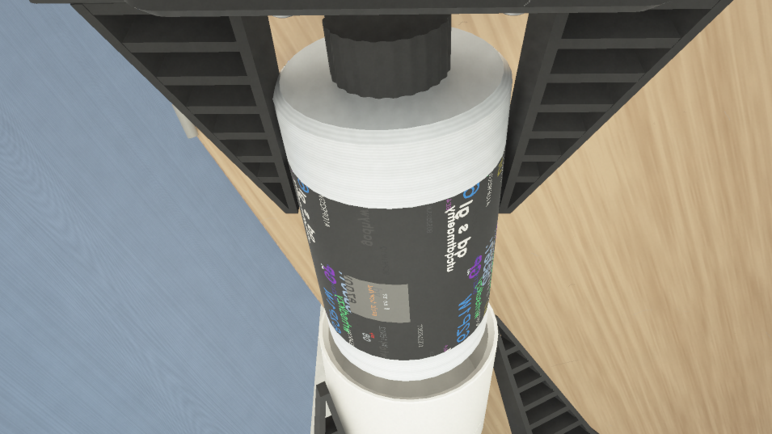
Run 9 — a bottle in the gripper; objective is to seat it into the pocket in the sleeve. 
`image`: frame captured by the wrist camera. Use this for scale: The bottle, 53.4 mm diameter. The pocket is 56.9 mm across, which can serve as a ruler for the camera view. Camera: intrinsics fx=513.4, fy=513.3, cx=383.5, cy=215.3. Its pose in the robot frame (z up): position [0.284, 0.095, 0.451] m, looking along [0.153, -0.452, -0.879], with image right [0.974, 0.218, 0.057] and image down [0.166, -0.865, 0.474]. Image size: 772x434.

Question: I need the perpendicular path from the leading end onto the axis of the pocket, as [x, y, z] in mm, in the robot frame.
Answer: [0.3, 0.6, -2.6]
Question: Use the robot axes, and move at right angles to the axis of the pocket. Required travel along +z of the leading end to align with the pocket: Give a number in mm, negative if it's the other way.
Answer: -2.6
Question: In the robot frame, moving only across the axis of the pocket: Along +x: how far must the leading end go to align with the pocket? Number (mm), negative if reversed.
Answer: 0.3
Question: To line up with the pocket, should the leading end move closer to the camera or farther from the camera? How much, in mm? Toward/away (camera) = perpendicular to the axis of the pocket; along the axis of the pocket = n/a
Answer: Farther, 2.7 mm
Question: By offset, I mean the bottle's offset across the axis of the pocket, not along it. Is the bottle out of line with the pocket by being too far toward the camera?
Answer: Yes
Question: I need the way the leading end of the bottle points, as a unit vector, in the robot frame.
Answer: [0.30, -0.92, -0.25]
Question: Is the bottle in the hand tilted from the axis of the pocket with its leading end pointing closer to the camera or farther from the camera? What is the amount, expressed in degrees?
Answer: Farther, 4 degrees
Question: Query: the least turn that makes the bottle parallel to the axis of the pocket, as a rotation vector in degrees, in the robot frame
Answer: [-4, -1, -3]
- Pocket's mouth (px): [407, 322]
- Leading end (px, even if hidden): [407, 312]
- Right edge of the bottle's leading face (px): [479, 311]
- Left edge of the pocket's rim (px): [328, 322]
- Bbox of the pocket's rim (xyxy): [328, 266, 488, 393]
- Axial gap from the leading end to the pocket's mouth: 8.5 mm
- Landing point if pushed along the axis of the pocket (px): [407, 328]
